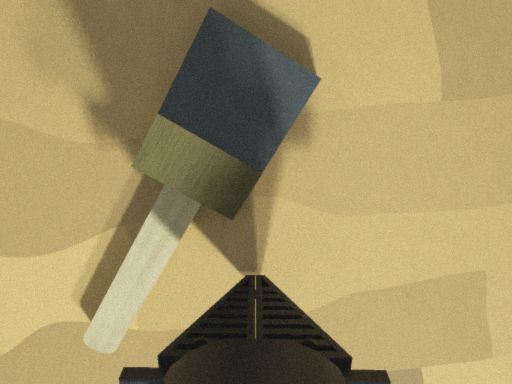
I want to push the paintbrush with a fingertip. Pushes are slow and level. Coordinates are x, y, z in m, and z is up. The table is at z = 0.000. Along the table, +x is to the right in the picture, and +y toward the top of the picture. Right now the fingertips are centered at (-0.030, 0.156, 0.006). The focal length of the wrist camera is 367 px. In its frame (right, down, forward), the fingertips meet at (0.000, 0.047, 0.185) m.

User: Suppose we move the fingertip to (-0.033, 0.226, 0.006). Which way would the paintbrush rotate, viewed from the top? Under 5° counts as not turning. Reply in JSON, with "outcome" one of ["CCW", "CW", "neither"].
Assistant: {"outcome": "CCW"}

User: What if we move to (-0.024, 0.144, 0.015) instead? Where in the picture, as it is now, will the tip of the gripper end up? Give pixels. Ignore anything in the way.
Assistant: (267, 315)

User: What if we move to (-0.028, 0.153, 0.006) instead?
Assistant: (258, 289)

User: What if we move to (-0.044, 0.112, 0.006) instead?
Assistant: (230, 352)
